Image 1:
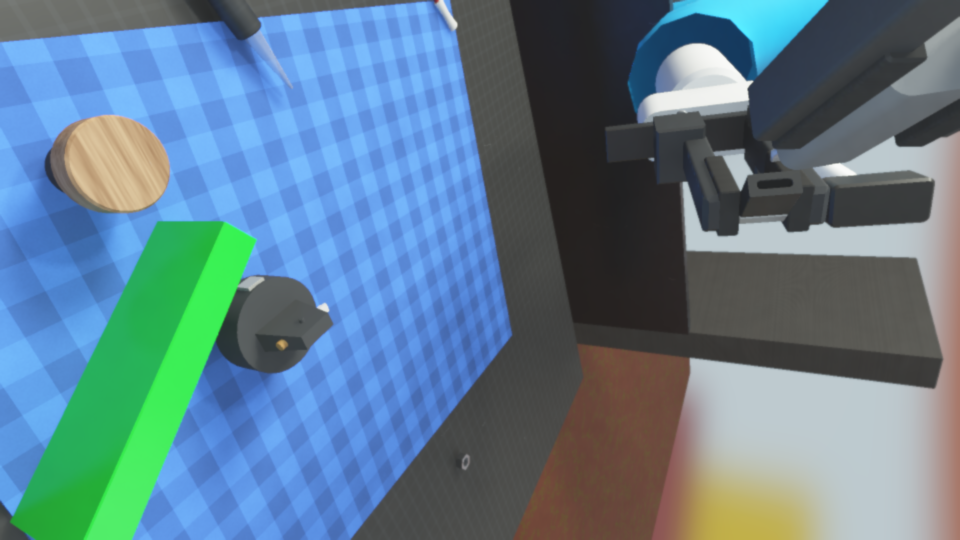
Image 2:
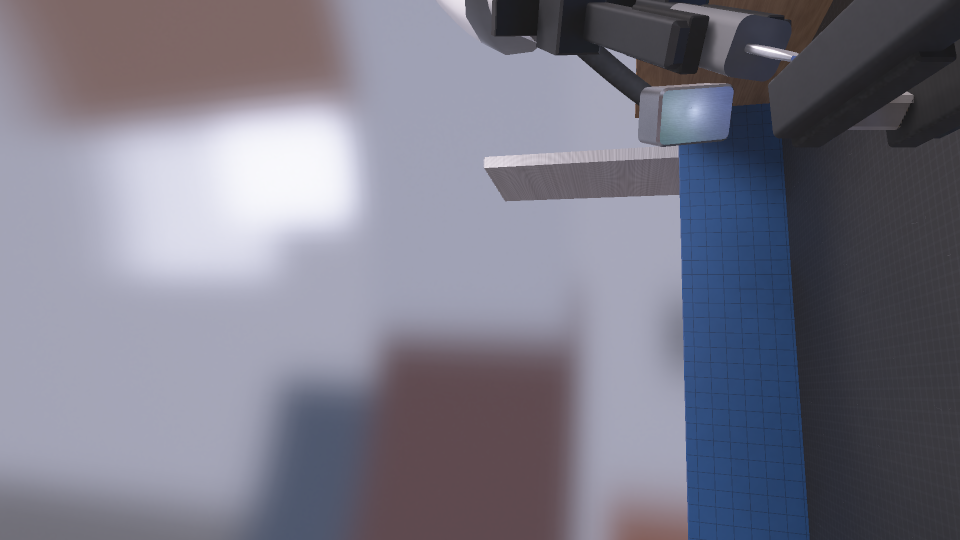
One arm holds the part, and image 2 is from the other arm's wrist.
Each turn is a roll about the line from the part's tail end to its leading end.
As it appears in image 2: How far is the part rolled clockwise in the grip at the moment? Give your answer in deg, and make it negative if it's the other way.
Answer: 8
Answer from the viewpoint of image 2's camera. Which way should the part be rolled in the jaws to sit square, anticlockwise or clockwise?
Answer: Anticlockwise
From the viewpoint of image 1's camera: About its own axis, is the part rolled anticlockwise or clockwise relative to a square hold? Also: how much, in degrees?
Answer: 8° anticlockwise
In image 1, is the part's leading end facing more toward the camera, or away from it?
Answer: Away
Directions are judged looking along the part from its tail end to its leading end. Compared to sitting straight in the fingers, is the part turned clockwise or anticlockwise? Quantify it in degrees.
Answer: 8° anticlockwise
